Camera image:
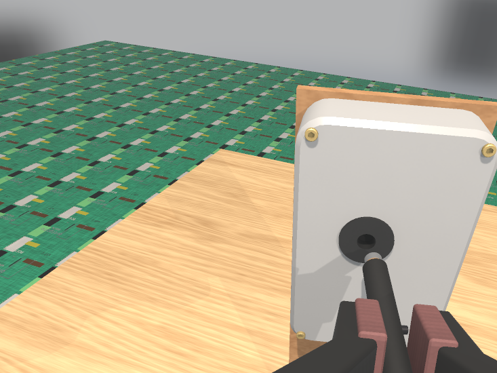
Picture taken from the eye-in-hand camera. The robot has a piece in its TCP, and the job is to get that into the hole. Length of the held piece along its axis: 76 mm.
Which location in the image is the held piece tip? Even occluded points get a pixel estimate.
(372, 258)
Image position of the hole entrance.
(366, 241)
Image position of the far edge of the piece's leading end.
(373, 265)
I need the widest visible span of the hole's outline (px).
19 px
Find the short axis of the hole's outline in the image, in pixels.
15 px
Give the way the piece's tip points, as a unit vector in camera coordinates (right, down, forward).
[-0.01, -0.58, 0.81]
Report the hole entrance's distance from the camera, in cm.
15.1 cm
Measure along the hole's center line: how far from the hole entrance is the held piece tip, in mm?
5.9 mm
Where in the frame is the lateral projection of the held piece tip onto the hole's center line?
(366, 251)
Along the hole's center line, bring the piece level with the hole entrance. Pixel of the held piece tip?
(372, 249)
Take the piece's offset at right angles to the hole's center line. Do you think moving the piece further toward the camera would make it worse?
No
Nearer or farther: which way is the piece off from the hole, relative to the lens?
Farther
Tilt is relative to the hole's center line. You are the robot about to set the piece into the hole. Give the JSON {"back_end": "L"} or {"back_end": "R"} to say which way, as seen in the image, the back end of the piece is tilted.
{"back_end": "R"}
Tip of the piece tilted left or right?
Left
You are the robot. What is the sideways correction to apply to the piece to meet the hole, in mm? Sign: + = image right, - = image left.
-2.2 mm
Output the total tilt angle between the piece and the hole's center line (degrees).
5°
